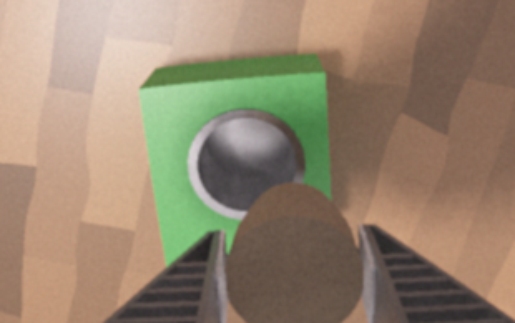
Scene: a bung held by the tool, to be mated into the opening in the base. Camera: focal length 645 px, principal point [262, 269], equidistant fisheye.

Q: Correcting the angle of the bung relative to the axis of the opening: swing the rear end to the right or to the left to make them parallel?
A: Right
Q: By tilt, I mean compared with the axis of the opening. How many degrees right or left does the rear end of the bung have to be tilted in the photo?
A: 2° right.
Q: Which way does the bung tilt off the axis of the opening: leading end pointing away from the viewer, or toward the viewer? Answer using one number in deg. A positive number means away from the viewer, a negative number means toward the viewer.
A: 0
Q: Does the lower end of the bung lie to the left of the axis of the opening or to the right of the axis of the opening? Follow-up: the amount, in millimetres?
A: 13.5 mm right
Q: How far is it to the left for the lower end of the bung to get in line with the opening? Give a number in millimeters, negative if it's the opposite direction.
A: 13.5
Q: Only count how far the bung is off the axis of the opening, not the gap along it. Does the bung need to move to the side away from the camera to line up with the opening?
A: No
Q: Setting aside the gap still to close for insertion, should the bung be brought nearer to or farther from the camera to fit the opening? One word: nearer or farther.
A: nearer
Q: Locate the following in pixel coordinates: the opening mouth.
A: [246, 166]
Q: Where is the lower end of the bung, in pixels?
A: [293, 224]
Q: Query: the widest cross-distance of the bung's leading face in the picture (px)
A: 89
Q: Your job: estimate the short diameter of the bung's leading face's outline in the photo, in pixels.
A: 80
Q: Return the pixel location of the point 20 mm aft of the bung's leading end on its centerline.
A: [293, 258]
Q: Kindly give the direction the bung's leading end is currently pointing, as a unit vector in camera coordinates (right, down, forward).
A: [0.04, -0.49, 0.87]
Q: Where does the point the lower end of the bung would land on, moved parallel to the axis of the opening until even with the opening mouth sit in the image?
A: [289, 184]
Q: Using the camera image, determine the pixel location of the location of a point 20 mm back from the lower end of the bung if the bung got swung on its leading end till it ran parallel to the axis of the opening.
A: [296, 258]
